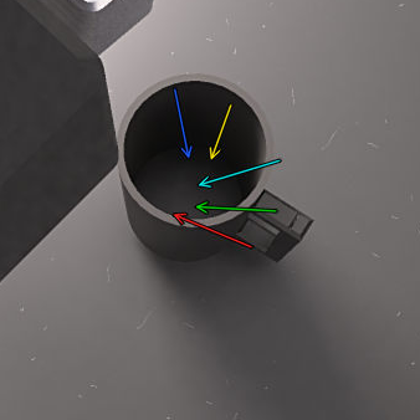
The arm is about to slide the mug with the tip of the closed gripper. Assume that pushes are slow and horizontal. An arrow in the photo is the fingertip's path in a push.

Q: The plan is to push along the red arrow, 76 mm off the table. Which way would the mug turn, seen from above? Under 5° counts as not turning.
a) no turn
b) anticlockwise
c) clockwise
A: c
